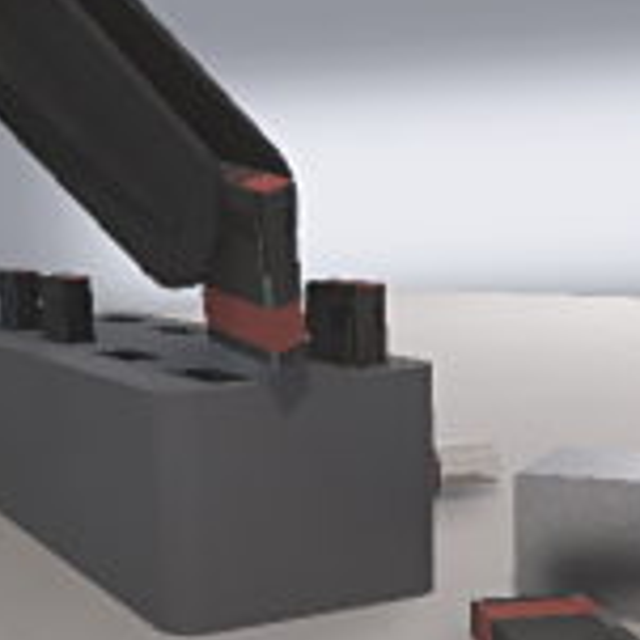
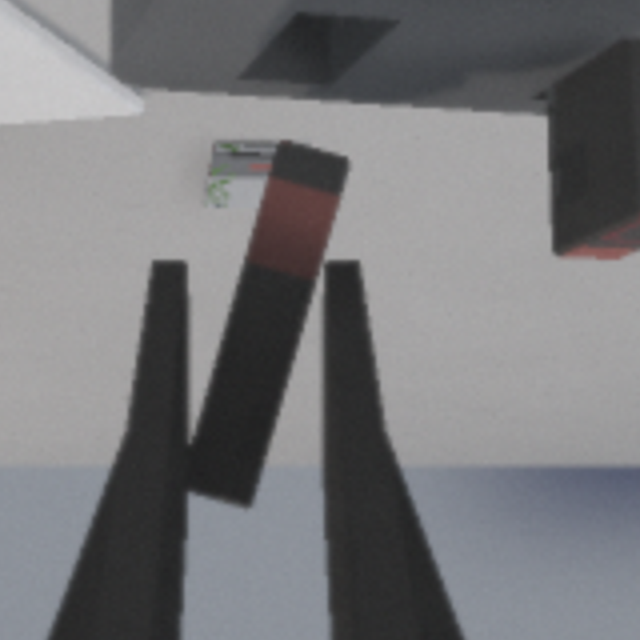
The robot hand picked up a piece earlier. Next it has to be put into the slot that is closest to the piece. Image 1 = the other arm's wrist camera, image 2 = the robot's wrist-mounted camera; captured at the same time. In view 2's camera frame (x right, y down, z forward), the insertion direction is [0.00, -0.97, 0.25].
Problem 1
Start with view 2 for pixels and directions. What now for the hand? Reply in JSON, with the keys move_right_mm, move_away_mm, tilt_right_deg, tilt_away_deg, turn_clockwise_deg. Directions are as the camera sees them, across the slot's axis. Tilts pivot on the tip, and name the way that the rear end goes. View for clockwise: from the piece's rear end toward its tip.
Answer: {"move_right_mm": 0.0, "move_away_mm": -11.9, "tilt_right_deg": 16, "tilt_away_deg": -13, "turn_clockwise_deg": 14}
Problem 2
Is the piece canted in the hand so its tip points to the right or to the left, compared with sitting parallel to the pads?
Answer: Right
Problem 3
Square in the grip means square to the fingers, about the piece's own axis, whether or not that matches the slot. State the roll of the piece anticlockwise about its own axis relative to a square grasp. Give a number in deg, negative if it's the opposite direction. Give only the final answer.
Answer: 1.9
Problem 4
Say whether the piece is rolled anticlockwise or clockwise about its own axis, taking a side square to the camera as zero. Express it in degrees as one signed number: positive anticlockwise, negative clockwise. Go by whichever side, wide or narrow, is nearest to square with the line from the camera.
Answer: 0.3
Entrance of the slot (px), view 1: [209, 375]
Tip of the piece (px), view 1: [256, 349]
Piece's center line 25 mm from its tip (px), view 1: [241, 202]
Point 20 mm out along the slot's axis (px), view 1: [205, 255]
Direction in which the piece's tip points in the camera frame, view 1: [0.13, 0.85, 0.50]
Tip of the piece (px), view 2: [316, 149]
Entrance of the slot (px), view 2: [315, 51]
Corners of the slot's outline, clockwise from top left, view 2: [297, 12], [402, 20], [330, 85], [235, 79]
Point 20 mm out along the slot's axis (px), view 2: [316, 301]
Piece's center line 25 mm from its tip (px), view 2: [234, 434]
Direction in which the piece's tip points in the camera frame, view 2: [0.28, -0.96, 0.02]
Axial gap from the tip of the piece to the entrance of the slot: 5.1 mm
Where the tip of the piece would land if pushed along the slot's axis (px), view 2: [315, 90]
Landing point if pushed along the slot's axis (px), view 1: [257, 381]
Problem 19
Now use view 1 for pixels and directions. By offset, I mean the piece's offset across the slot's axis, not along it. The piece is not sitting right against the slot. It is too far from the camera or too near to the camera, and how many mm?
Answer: Too near to the camera, by 8.9 mm.
